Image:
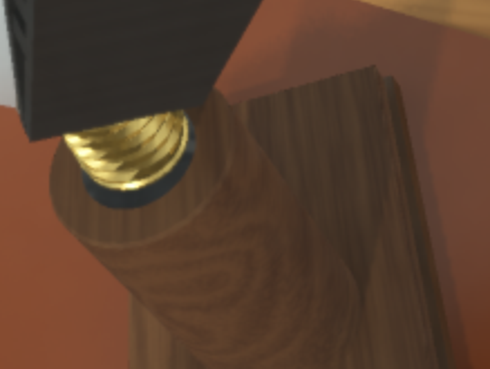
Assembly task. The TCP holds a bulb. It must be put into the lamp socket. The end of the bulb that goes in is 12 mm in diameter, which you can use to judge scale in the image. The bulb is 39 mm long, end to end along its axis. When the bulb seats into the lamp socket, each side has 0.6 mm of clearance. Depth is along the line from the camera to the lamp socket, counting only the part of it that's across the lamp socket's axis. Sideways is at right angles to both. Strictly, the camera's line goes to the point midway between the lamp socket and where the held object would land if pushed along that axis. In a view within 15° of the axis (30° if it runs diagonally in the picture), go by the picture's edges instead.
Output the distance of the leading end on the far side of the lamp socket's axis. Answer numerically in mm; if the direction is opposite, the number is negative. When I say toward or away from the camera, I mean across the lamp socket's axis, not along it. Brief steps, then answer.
Leading end at [136, 145], lamp socket at [137, 153]
Gap along the axis ≈ 0.7 mm
Pushed straight in, it lands at [139, 149]
Its miss has a component of 2.3 px away from the camera
Scale that way ≈ 7.18 px/mm
Offset = 2.3 / 7.18 = 0.3 mm
Final answer: 0.3
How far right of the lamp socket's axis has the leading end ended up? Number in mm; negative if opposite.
0.5
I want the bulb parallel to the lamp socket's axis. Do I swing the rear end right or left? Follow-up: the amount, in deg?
left, 7 degrees
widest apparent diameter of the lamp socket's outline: 126 px
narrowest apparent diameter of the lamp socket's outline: 94 px
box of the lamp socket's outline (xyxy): [81, 101, 195, 209]
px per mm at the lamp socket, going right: 9.6
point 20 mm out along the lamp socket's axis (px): [42, 43]
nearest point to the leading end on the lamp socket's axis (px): [134, 150]
